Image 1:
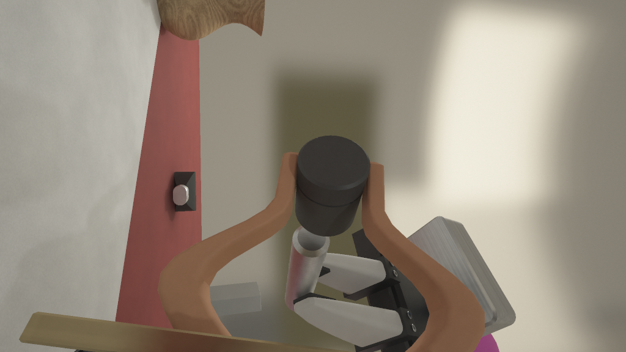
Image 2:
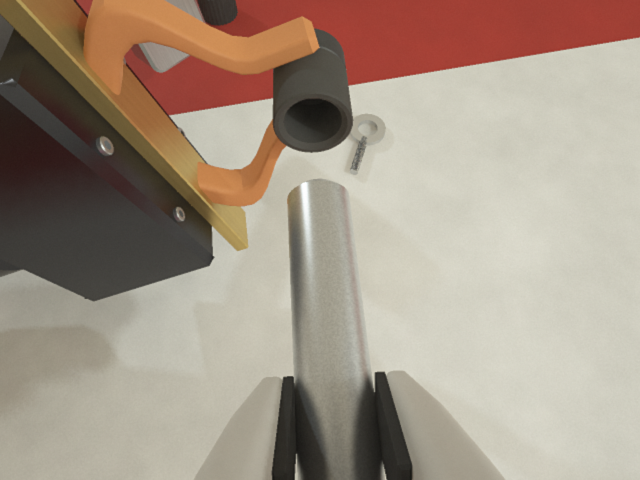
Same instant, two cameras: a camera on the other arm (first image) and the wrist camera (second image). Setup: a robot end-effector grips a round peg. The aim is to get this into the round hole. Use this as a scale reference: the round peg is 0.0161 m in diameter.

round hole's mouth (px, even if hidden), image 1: (325, 210)
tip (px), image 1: (311, 237)
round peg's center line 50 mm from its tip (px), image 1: (301, 281)
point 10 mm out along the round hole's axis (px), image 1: (322, 224)
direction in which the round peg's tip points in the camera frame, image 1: [0.11, -0.63, -0.77]
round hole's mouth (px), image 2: (313, 125)
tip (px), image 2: (317, 192)
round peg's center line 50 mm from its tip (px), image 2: (334, 397)
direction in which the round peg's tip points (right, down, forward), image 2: [-0.07, -0.88, 0.47]
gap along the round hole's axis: 20.6 mm
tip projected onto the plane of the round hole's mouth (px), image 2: (313, 135)
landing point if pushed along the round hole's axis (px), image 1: (315, 211)
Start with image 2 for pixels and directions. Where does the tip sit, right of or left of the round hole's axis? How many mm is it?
0.0 mm
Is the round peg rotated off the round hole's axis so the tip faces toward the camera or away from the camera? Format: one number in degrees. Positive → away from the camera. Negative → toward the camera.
-2.3
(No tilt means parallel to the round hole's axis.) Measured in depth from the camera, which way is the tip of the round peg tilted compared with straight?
Toward the camera
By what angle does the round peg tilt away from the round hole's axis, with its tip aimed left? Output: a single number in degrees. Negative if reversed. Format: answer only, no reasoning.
+0.7
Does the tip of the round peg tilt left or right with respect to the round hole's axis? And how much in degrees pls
left, 0.7°
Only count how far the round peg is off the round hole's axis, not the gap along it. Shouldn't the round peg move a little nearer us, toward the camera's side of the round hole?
Yes
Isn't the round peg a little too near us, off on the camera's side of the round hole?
No
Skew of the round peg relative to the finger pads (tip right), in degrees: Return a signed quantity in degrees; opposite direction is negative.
-1.4
